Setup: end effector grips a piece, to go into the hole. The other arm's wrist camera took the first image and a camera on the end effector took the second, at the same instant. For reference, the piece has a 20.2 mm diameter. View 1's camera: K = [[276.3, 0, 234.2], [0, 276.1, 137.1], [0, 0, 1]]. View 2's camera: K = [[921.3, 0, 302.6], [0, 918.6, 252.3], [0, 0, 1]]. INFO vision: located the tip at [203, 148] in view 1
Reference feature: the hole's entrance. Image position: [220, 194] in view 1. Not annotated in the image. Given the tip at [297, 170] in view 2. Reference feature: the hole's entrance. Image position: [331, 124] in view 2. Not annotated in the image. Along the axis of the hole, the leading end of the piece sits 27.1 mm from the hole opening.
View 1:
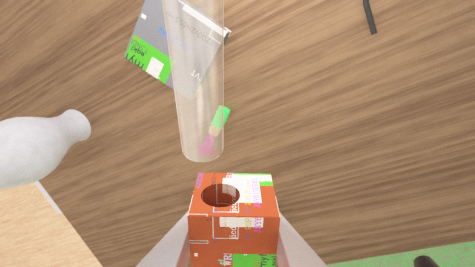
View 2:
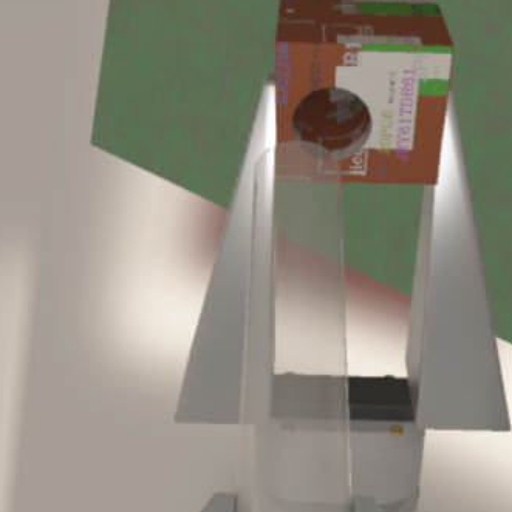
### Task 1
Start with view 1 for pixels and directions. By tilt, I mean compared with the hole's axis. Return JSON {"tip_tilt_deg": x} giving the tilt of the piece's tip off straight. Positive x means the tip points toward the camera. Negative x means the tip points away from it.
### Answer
{"tip_tilt_deg": -16}
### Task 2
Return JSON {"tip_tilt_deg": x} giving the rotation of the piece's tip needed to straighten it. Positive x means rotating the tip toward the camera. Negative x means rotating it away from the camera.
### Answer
{"tip_tilt_deg": 16}
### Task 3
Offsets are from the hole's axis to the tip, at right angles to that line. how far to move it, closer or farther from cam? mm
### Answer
closer, 1 mm
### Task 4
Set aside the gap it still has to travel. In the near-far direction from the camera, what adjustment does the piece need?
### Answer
Move it nearer the camera.
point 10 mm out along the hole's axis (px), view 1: [220, 178]
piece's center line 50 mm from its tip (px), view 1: [196, 51]
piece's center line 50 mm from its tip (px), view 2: [295, 342]
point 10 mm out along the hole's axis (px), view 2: [332, 141]
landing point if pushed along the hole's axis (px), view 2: [299, 123]
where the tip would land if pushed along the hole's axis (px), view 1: [204, 194]
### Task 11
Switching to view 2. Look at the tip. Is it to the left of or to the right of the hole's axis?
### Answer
left
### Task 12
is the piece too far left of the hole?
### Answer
yes
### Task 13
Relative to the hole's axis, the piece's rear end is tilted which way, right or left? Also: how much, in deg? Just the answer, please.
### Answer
0 degrees
